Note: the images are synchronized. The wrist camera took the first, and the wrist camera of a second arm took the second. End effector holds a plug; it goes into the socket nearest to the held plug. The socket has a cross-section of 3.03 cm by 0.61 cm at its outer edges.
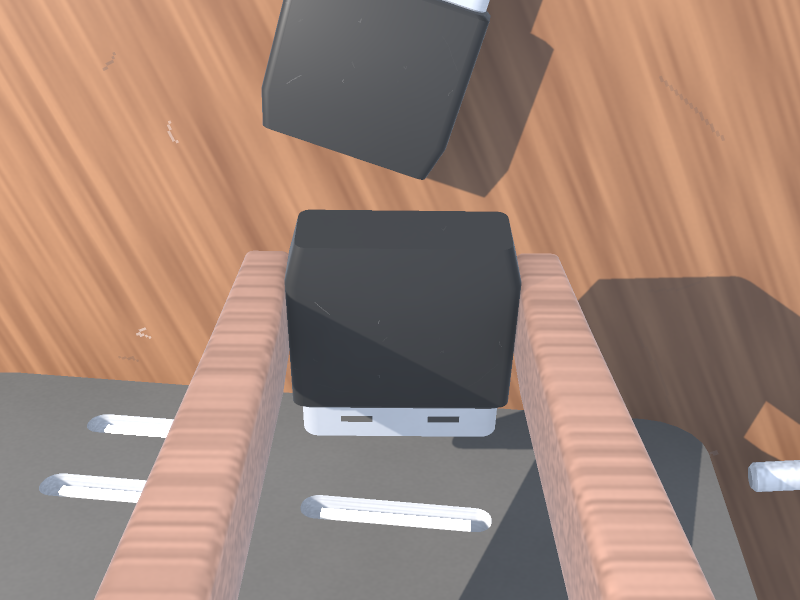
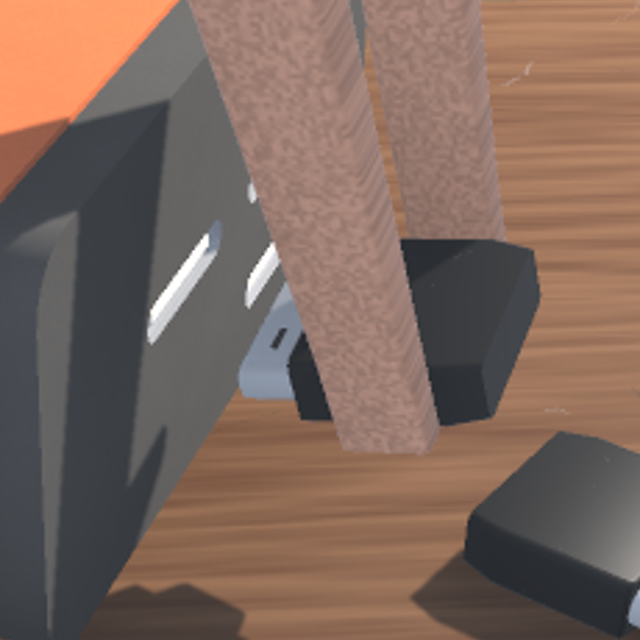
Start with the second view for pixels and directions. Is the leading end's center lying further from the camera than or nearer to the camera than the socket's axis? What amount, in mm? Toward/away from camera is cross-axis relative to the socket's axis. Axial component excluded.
3 mm further
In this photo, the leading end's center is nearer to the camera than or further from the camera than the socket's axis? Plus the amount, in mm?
3 mm further
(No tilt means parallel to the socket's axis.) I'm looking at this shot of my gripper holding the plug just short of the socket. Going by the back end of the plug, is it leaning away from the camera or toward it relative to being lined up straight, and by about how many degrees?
Toward the camera, 8°
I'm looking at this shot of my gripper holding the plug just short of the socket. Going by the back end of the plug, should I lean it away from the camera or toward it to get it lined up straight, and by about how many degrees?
Away from the camera, 8°
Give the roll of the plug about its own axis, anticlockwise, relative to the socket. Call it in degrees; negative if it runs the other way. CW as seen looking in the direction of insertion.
+7
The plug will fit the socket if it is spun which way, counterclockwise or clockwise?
clockwise
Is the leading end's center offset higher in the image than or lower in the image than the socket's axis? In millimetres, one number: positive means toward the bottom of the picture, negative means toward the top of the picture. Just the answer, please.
+4
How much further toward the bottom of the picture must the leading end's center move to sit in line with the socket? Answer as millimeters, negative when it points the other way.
-4
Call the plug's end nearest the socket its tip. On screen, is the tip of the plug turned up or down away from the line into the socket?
down
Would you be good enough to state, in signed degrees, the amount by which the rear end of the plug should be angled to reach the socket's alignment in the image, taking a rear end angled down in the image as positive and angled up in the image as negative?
+10°
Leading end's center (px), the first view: [399, 424]
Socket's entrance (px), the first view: [395, 513]
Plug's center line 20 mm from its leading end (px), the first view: [401, 324]
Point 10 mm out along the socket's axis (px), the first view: [396, 459]
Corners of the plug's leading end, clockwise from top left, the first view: [306, 411], [492, 412], [495, 437], [303, 436]
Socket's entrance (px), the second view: [185, 280]
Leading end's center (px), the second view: [272, 326]
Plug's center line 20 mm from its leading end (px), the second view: [402, 329]
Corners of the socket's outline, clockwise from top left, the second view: [221, 213], [220, 248], [148, 350], [148, 313]
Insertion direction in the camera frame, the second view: [-0.95, -0.23, 0.21]
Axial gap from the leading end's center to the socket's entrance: 13 mm
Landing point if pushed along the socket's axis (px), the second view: [185, 307]
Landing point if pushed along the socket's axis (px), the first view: [397, 495]
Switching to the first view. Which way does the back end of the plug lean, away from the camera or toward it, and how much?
Toward the camera, 13 degrees.
